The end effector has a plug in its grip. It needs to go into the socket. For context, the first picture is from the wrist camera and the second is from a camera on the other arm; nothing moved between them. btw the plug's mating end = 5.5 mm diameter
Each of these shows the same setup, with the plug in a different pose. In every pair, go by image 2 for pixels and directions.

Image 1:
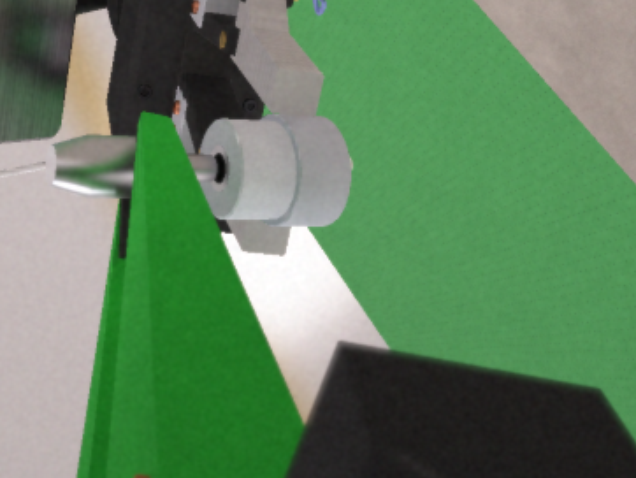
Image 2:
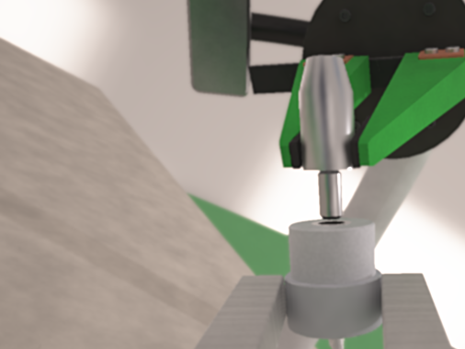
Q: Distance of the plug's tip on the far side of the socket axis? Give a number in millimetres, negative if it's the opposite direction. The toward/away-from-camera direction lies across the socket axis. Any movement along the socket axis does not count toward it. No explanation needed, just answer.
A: 0.0

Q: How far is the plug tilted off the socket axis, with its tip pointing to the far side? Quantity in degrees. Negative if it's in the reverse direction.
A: 0

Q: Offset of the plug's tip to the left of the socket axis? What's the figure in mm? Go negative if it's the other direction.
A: 0.0

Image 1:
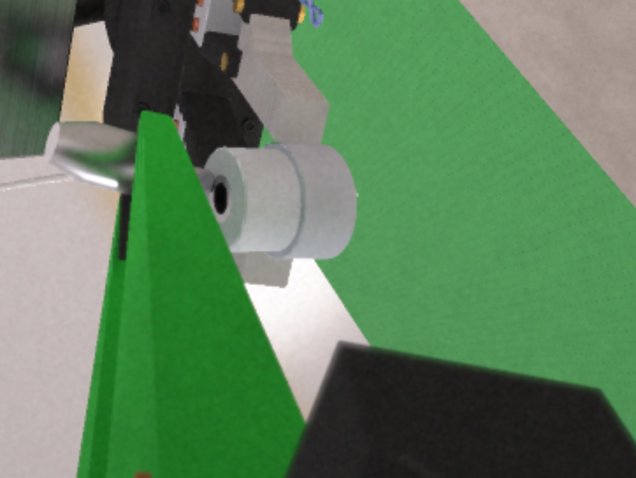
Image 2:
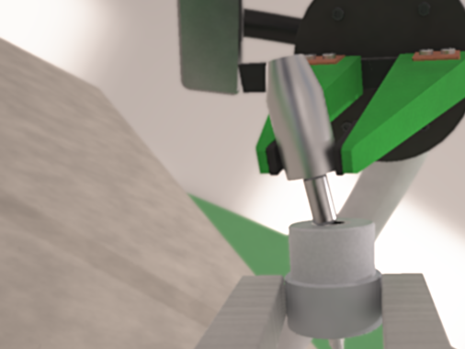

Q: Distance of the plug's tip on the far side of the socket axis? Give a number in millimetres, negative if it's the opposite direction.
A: -4.1

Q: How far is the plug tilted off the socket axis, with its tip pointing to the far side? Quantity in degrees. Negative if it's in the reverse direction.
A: 4

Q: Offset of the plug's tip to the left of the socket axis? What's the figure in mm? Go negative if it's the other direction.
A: 1.2

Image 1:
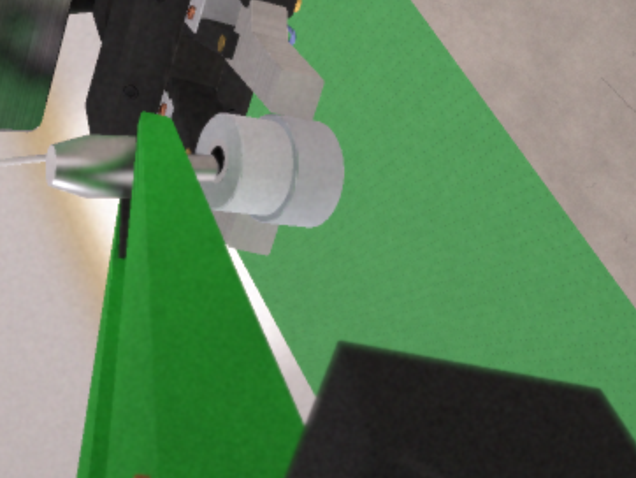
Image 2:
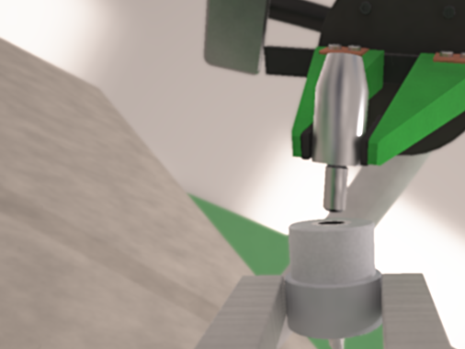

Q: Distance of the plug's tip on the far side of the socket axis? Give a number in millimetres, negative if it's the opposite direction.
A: 3.5

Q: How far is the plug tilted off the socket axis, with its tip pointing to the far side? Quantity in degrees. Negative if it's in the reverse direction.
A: 2

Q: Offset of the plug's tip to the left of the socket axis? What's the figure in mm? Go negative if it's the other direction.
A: -0.6

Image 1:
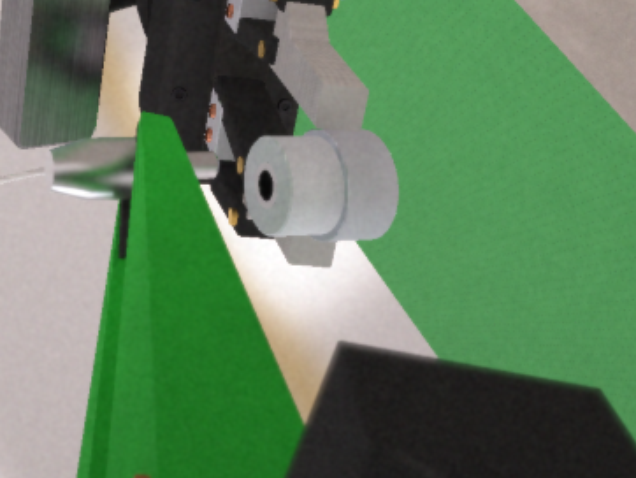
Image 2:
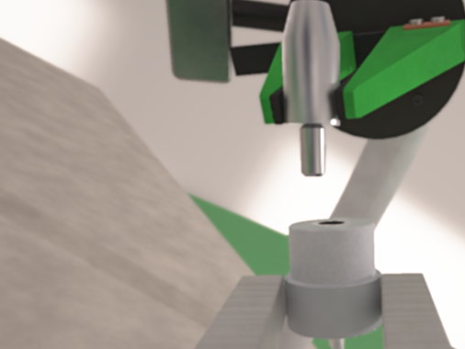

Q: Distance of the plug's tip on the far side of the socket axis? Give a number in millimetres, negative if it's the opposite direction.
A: -2.6

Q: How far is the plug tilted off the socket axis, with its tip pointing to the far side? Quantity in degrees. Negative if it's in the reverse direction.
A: 1

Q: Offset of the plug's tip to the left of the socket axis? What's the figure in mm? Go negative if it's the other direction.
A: 3.6

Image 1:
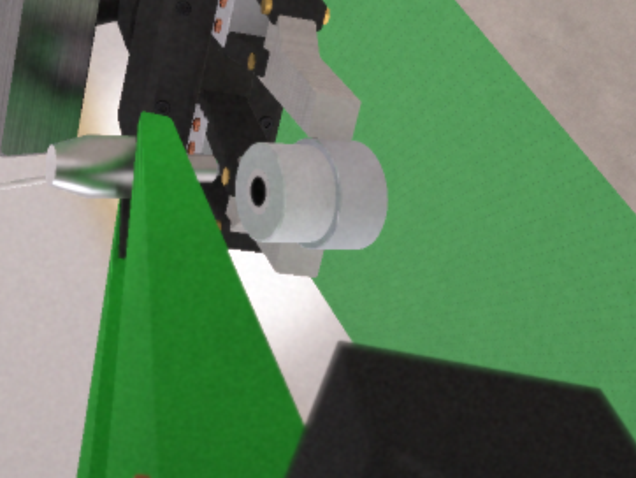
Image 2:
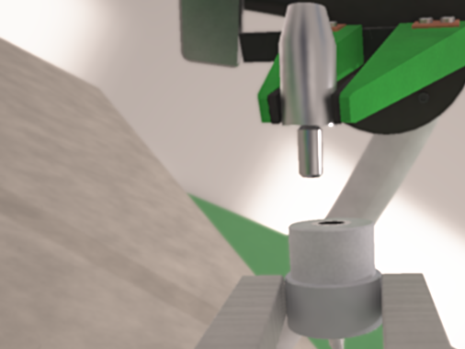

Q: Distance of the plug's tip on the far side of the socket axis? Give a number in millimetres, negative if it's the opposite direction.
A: -1.2

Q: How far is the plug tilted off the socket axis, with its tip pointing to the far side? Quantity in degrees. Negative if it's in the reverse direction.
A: 1

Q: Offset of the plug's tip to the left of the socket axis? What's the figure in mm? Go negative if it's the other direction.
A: 4.1

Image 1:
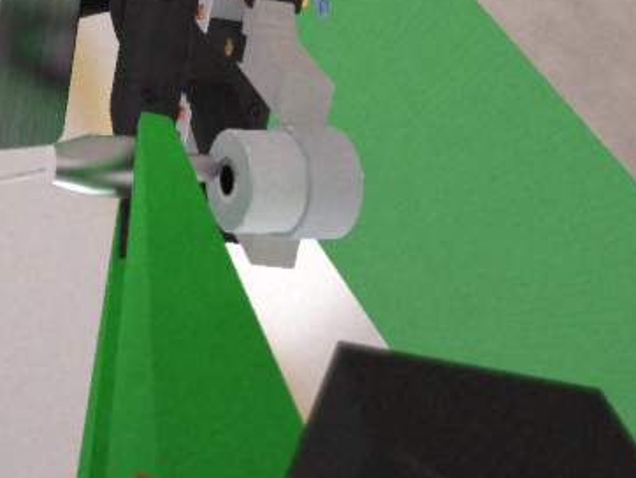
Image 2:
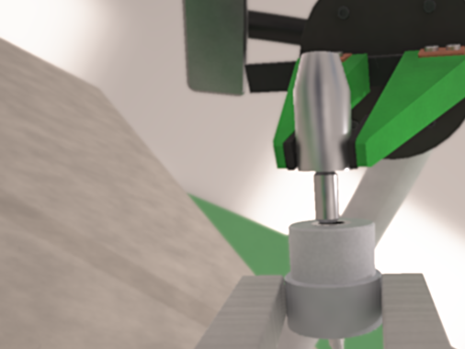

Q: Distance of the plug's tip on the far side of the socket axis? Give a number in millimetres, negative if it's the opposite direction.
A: -4.3

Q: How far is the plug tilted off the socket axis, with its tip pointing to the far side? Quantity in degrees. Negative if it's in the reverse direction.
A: 0

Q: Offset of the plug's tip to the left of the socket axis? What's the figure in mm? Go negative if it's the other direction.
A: 0.9
